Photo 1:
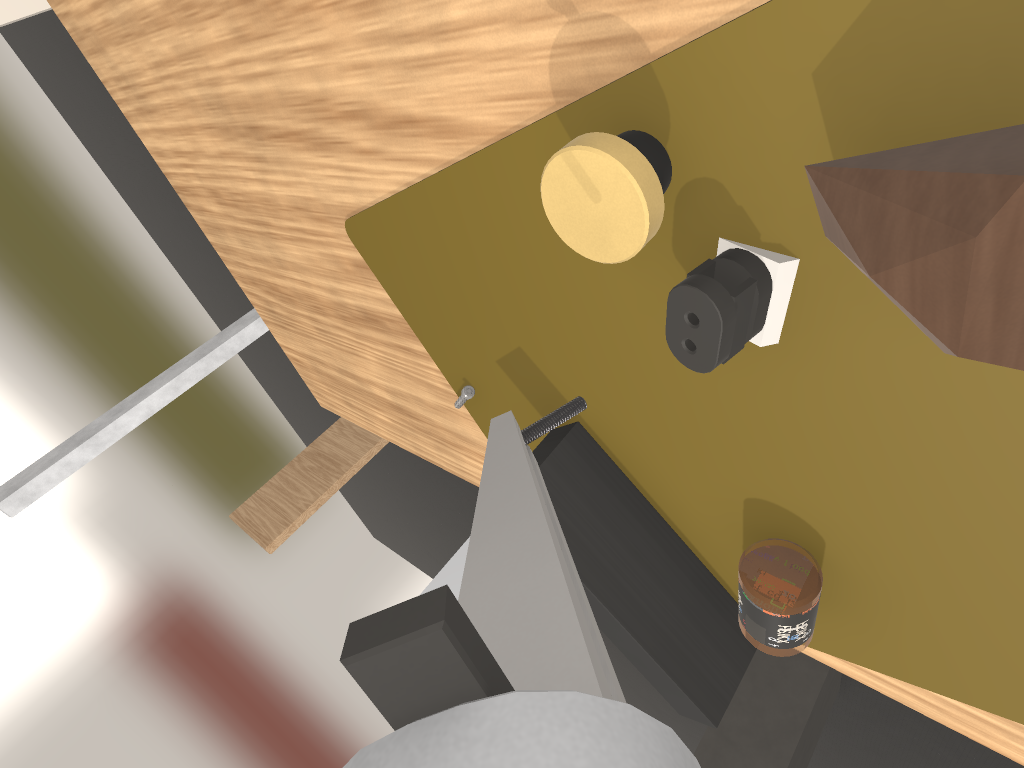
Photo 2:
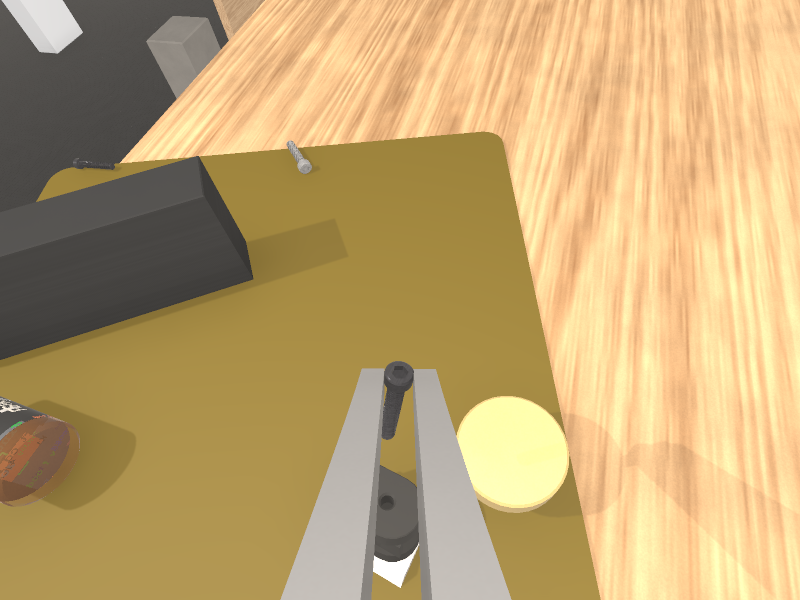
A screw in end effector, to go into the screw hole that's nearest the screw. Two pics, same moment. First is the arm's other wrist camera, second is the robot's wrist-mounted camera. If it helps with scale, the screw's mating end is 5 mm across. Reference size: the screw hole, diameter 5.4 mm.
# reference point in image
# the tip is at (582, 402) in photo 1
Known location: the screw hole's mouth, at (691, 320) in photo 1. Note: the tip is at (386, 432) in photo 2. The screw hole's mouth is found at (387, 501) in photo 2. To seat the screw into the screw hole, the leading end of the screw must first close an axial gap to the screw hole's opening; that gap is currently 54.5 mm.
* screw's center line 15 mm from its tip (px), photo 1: (546, 424)
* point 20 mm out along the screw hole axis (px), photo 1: (653, 348)
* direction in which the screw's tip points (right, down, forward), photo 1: [0.80, -0.44, 0.40]
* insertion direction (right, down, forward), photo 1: [0.77, -0.54, 0.35]
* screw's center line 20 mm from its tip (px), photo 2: (394, 397)
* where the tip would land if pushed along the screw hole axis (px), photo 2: (388, 503)
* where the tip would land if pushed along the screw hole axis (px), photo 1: (693, 319)
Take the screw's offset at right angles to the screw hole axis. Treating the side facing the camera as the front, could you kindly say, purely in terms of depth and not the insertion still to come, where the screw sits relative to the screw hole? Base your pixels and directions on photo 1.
In front of it
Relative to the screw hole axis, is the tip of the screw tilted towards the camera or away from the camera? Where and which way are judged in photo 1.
away
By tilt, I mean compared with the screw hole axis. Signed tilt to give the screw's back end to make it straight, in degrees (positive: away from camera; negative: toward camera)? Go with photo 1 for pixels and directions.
+4°
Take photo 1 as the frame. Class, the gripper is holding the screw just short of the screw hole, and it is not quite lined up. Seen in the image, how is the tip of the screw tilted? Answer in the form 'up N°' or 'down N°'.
down 5°
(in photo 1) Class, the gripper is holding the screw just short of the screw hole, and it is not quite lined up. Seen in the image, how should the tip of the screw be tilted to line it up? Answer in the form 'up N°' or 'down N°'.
up 5°
